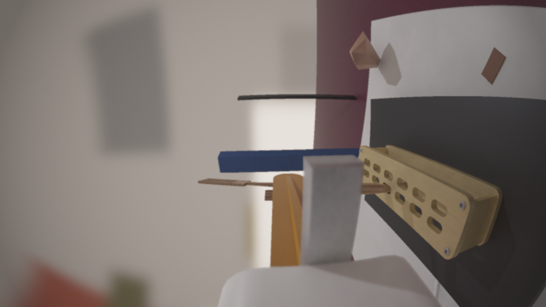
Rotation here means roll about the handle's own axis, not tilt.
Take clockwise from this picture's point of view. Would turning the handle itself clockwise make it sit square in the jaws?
Yes
